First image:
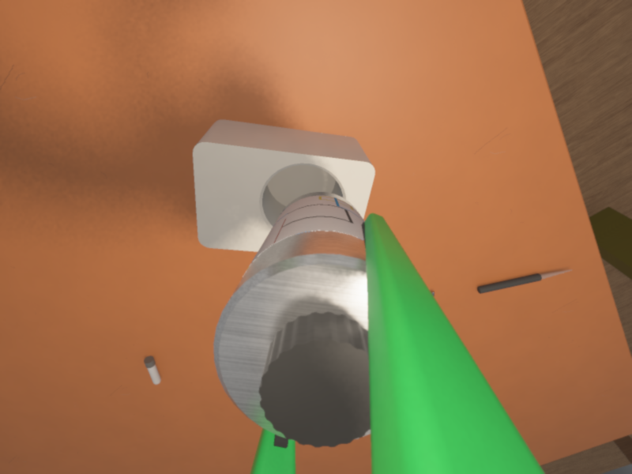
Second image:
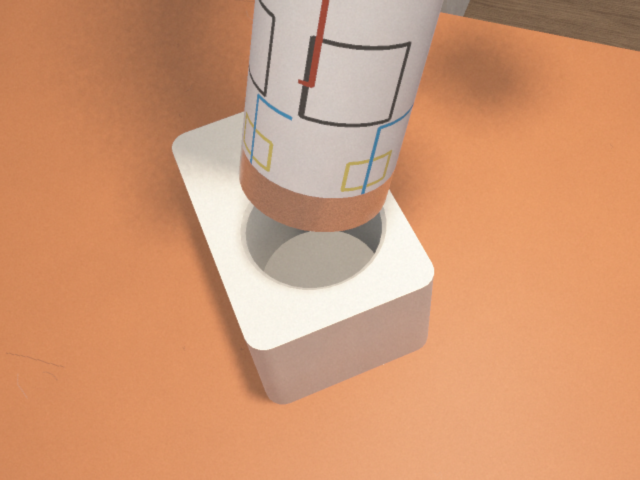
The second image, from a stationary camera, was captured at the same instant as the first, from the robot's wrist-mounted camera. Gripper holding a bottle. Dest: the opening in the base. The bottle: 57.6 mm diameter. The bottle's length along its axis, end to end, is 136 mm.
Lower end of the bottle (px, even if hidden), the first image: (320, 236)
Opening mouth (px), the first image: (303, 205)
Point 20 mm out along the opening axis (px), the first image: (304, 218)
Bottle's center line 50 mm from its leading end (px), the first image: (320, 263)
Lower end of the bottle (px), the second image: (312, 183)
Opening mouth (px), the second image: (313, 225)
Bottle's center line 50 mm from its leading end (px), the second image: (334, 72)
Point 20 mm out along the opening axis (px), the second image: (308, 199)
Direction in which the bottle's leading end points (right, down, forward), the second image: [-0.14, 0.70, 0.70]
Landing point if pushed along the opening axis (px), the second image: (321, 241)
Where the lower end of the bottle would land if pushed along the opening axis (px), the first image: (315, 206)
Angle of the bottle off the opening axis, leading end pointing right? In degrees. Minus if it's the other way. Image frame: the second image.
-15
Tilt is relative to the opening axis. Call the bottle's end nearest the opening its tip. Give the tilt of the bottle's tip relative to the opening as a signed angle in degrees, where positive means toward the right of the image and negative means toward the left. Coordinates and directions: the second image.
-15°
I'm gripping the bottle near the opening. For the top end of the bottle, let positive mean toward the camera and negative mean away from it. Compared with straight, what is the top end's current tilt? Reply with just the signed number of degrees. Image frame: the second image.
-11
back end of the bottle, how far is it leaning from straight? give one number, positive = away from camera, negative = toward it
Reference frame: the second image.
+11°
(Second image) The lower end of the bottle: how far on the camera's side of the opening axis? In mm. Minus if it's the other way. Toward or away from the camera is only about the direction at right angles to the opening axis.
9
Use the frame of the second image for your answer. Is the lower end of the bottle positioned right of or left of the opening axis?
Right
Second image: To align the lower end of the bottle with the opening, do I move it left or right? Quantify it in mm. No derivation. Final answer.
Left, 3 mm
